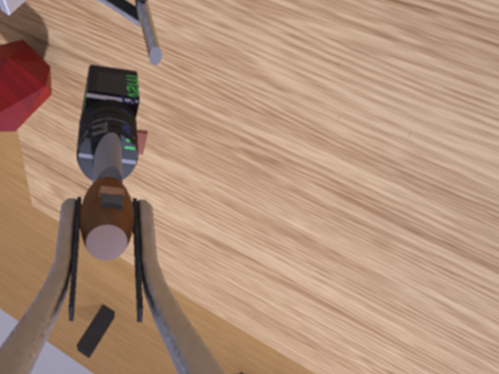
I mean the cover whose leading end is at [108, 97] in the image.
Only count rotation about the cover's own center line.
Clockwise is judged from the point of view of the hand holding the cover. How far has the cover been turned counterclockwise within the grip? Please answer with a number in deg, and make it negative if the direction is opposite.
-8
